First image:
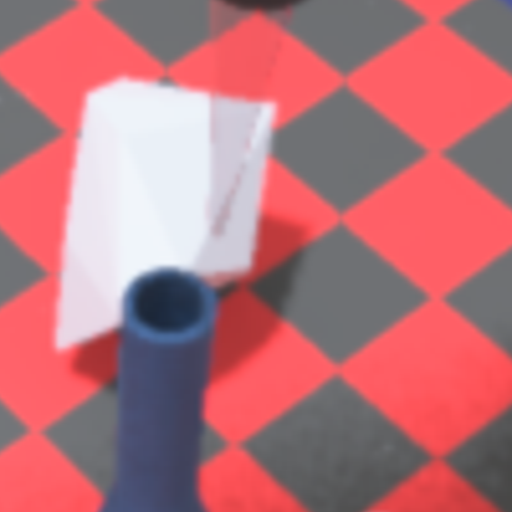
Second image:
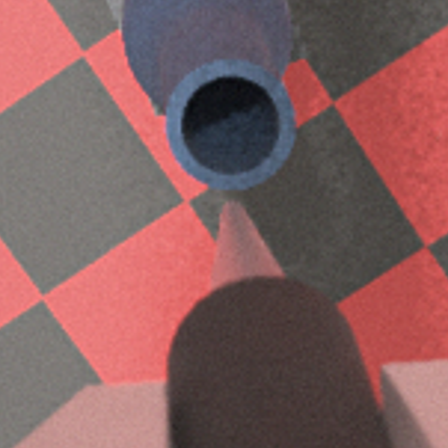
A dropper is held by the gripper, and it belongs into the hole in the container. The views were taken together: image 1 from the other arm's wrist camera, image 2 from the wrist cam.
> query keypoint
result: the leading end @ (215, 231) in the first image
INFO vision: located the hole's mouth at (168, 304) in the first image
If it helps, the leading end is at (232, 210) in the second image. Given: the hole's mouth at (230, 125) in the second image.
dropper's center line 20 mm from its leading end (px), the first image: (231, 134)
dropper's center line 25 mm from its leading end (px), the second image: (246, 280)
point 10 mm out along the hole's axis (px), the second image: (234, 141)
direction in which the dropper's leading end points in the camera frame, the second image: [-0.09, -0.38, 0.92]
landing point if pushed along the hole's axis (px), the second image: (225, 177)
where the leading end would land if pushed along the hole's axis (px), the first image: (207, 303)

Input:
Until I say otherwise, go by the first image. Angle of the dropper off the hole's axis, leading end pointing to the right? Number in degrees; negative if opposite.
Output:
-2.5
